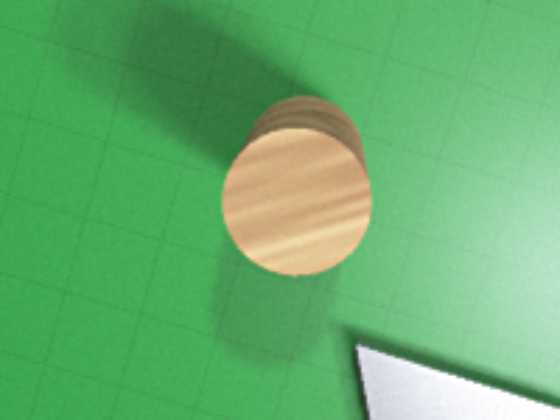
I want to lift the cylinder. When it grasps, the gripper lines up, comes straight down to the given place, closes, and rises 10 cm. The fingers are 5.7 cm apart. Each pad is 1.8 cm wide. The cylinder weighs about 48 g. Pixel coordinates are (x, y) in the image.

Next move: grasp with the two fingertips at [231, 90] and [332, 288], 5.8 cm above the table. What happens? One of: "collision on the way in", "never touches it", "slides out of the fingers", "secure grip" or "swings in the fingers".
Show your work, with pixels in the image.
Way in: clear.
The fingers overlap it by 2.4 cm from their tips.
Width at the pads: 3.4 cm
Once gripped, the pads press on it head-on.
Weight: about 48 g
Center of mass: [301, 175], 0.5 cm horizontally from the middle of where it's gripped
The pads can hold that.
Answer: secure grip
